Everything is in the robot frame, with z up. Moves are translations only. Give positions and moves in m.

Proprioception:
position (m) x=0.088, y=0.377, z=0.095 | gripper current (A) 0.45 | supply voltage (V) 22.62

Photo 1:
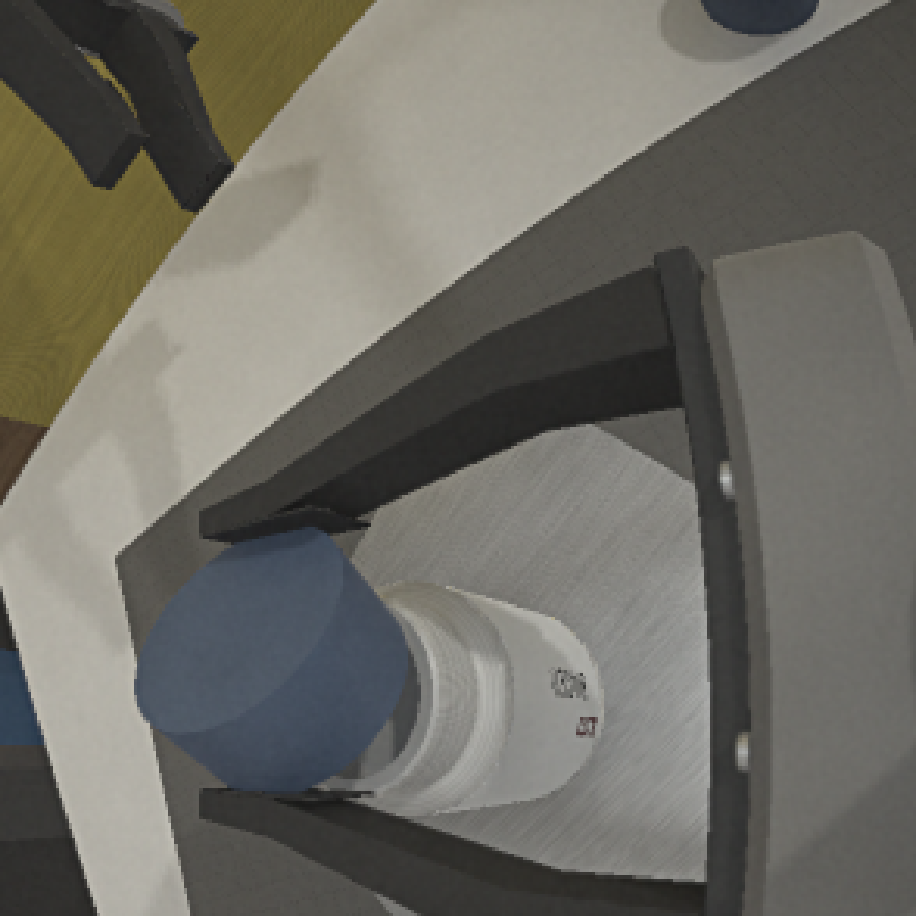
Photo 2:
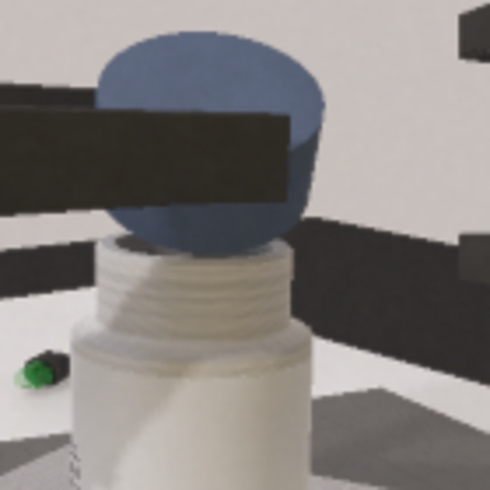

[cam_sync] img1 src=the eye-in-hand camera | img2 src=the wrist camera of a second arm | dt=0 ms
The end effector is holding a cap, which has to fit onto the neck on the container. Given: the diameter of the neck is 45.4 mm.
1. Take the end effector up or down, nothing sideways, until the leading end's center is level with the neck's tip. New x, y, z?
x=0.088, y=0.377, z=0.081
